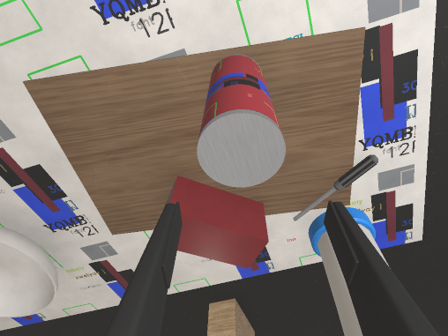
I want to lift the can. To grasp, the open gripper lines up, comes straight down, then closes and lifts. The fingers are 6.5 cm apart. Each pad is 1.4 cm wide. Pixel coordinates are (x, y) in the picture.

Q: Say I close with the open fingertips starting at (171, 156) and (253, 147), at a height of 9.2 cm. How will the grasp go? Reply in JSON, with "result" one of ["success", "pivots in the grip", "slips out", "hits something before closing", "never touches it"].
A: {"result": "hits something before closing"}
